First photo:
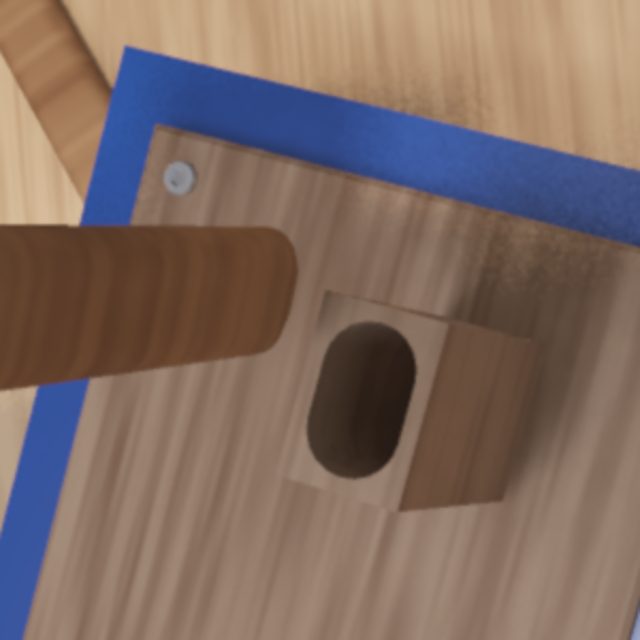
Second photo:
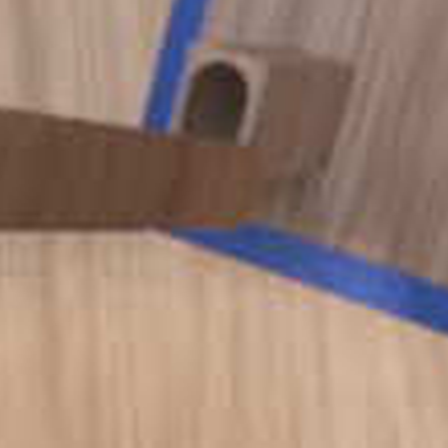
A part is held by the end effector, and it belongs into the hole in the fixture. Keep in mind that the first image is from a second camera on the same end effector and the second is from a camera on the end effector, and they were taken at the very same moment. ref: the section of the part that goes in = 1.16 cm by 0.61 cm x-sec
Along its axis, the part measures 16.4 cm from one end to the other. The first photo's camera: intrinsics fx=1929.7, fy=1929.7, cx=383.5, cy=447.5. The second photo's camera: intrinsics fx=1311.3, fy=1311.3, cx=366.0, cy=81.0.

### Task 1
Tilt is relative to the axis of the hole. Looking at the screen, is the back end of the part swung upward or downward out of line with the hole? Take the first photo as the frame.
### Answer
downward
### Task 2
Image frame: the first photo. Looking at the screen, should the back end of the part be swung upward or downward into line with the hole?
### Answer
upward
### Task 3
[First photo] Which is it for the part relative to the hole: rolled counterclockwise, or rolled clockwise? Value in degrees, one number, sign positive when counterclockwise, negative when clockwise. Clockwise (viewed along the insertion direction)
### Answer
0.4
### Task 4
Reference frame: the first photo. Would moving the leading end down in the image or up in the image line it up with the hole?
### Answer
down
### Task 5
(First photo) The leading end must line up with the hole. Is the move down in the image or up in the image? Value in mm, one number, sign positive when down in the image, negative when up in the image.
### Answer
9
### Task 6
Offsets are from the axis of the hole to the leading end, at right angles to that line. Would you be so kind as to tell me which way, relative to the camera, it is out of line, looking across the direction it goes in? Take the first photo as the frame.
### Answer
Away from the camera
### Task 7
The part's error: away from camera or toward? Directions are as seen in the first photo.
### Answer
Away from the camera.
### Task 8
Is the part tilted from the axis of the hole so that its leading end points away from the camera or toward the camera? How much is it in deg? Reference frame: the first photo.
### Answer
toward, 1.0°
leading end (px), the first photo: (276, 289)
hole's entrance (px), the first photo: (361, 400)
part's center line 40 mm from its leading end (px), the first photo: (54, 304)
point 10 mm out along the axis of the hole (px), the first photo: (323, 397)
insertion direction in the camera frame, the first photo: [0.31, 0.00, 0.95]
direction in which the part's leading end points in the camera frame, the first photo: [0.34, -0.10, 0.93]
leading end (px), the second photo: (246, 187)
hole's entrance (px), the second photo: (213, 112)
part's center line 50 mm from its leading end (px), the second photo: (61, 174)
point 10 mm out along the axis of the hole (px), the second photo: (181, 114)
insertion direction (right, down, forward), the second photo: [0.31, 0.00, 0.95]
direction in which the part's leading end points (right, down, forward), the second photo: [0.28, 0.10, 0.95]
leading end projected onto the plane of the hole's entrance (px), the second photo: (258, 185)
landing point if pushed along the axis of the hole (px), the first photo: (291, 292)
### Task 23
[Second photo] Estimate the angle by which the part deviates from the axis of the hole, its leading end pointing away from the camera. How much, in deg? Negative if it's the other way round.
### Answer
2.7
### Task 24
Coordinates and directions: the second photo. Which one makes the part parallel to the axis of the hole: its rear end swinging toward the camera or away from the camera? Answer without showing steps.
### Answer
away
